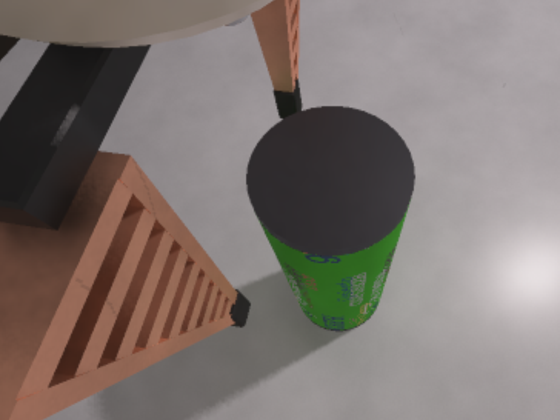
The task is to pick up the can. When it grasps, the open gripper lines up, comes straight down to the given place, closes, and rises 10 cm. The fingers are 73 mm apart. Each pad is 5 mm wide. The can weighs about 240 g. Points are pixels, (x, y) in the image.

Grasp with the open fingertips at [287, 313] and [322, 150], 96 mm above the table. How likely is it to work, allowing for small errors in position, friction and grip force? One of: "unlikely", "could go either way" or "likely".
could go either way
